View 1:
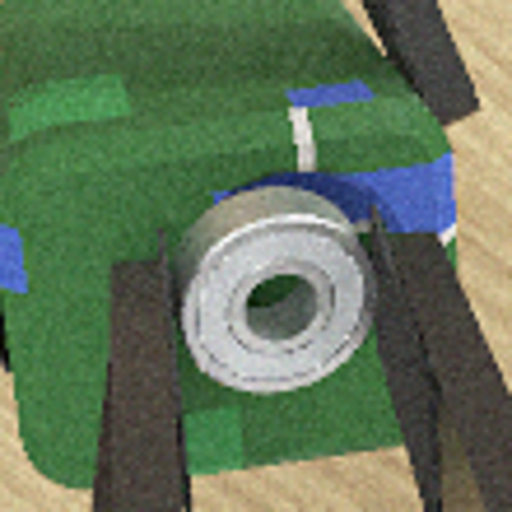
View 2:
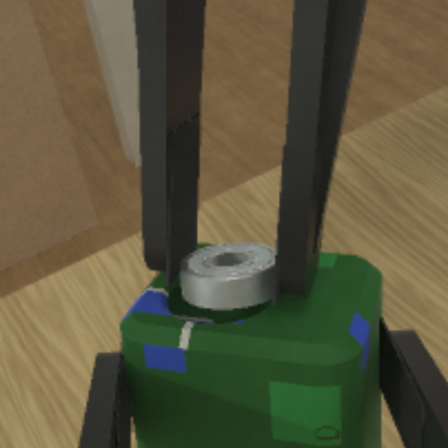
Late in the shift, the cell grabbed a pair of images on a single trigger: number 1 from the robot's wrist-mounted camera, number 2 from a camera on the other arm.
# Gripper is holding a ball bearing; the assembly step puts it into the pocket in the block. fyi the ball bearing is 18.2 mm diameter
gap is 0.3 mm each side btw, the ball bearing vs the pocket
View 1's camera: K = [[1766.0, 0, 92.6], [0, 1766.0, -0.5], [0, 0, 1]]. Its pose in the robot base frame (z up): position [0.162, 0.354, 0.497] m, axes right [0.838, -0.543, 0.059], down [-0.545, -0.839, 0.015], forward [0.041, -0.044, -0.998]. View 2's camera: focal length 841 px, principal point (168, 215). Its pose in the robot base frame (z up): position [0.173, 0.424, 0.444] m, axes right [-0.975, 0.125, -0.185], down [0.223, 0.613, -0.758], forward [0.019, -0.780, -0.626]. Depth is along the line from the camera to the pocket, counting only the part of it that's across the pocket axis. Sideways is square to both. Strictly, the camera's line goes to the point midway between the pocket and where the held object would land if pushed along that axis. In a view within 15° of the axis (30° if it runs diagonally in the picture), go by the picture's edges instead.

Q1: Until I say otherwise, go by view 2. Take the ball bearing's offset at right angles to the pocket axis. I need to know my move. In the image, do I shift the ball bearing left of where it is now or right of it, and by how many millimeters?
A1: Left of it, 2.9 mm
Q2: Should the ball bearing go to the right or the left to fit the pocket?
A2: It should go to the left.
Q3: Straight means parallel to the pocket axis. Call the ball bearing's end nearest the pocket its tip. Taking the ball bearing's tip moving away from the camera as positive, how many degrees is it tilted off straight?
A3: -7°
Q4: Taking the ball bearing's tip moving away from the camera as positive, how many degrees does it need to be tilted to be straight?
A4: 7°
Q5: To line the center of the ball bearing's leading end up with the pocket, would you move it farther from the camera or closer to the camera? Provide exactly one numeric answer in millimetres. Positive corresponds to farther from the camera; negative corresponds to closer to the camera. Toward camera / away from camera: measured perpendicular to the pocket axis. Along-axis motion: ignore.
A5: 2.1
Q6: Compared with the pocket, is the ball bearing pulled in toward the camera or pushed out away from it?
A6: Pulled in
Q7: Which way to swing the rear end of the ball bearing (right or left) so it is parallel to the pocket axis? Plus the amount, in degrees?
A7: 2° right
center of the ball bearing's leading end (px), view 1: (264, 275)
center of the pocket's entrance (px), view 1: (297, 270)
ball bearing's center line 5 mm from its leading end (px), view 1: (279, 304)
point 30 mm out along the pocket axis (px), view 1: (379, 441)
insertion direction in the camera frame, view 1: [-0.10, -0.29, 0.95]
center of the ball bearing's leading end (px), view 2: (232, 288)
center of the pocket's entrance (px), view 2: (217, 293)
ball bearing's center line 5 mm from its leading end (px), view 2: (230, 261)
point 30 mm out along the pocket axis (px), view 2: (203, 136)
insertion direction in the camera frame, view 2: [0.10, 0.91, 0.41]
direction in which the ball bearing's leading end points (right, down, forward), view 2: [0.12, 0.95, 0.29]
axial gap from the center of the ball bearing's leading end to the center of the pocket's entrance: 2.0 mm
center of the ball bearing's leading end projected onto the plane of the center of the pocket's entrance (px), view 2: (233, 298)
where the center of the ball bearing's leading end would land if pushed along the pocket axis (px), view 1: (260, 265)
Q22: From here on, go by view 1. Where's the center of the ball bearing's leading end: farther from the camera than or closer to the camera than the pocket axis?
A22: closer
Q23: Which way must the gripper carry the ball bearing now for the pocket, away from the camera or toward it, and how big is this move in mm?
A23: Away from the camera, 2.0 mm.
